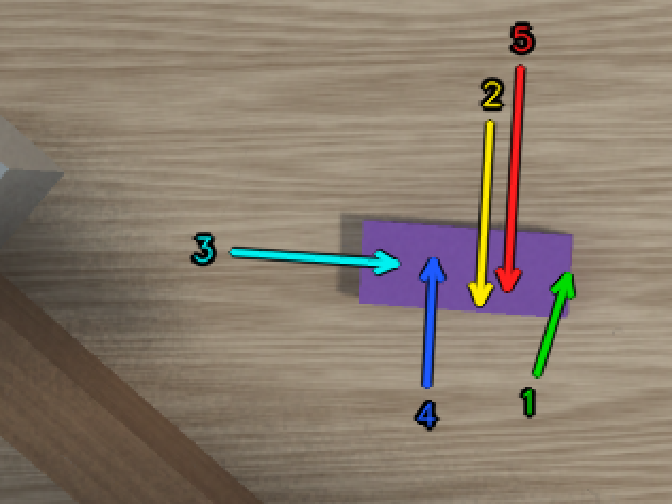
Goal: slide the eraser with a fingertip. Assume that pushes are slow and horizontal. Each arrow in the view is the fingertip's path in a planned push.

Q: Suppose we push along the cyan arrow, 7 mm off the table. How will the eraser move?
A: It slides along with almost no turn.
